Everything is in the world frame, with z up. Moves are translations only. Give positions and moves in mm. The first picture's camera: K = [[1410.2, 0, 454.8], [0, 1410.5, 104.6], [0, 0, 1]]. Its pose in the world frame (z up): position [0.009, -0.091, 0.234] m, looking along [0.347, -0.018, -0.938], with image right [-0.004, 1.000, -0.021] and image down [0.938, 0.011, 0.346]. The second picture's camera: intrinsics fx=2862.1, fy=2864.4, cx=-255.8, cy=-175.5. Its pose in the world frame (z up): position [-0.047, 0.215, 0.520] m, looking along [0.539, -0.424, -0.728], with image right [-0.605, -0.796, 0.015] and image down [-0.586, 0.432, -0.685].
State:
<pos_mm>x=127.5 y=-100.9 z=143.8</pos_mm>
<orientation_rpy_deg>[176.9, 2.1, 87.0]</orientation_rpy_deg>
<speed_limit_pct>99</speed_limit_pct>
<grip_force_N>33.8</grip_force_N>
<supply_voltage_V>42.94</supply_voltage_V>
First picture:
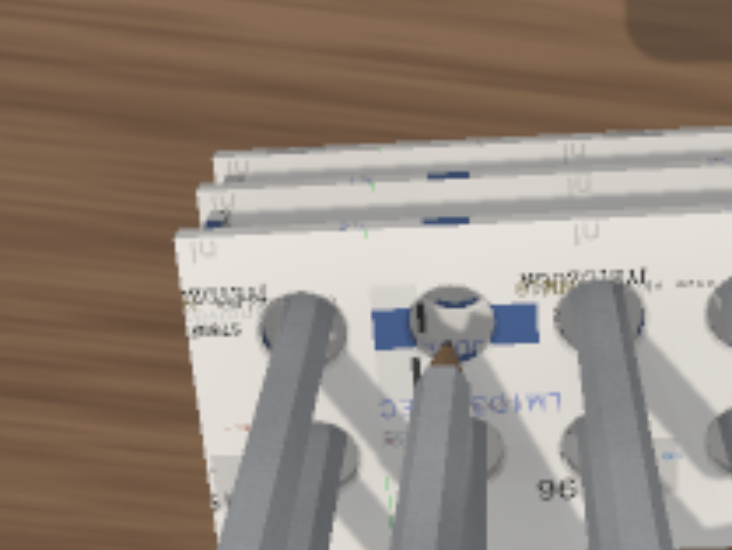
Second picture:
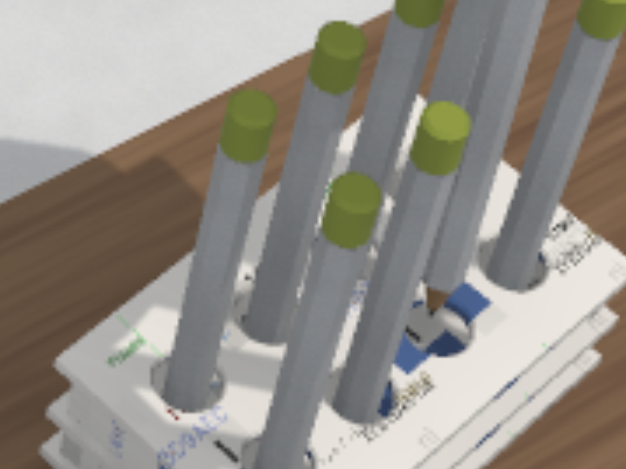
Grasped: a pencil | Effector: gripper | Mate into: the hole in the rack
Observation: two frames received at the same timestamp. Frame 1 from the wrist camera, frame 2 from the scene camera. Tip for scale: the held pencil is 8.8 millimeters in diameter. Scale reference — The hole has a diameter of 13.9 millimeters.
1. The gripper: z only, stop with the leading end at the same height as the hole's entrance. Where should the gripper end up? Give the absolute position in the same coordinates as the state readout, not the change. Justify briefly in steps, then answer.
Now at x=127.5 y=-100.9 z=143.8
Move by x=0.0 y=0.0 z=-0.2
x: 127.5 + 0.0 = 127.5
y: -100.9 + 0.0 = -100.9
z: 143.8 - 0.2 = 143.6
Answer: x=127.5 y=-100.9 z=143.6
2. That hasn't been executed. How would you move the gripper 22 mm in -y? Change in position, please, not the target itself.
x=0.0 y=-22.0 z=0.0
